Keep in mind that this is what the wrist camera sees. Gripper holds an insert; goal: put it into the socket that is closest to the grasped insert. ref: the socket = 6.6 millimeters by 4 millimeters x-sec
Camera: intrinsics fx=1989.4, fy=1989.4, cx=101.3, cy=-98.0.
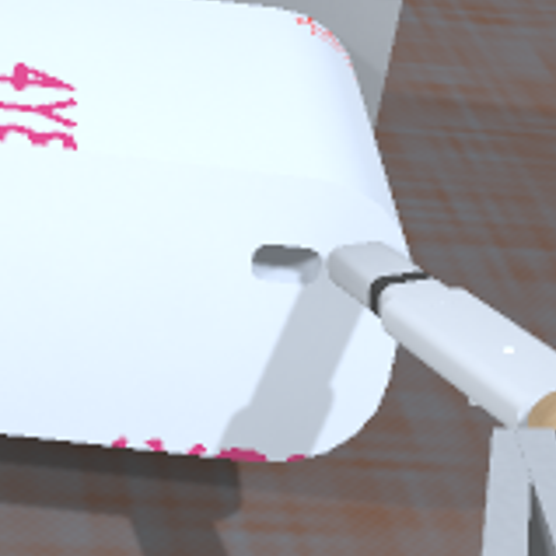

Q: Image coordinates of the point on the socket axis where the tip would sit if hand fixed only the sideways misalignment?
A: (287,271)

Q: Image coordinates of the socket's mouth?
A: (286,264)

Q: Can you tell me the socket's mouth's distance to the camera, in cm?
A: 19.3 cm

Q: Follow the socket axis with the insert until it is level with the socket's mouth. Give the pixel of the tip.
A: (355,254)

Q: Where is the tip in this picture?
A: (356,261)

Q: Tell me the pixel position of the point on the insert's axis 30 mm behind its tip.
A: (518,378)

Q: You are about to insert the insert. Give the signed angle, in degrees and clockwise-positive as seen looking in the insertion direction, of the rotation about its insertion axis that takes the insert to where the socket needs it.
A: +8°

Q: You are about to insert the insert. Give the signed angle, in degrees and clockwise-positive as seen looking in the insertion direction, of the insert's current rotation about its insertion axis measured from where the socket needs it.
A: -8°

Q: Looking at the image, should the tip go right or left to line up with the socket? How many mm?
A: left, 6.6 mm

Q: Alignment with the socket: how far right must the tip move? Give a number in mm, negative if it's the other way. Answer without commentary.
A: -6.6

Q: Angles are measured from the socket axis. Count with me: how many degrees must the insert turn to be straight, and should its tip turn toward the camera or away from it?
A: 8 degrees, toward the camera.

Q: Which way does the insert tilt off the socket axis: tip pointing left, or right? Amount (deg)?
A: left, 20 degrees

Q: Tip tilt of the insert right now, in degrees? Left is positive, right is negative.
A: +20°
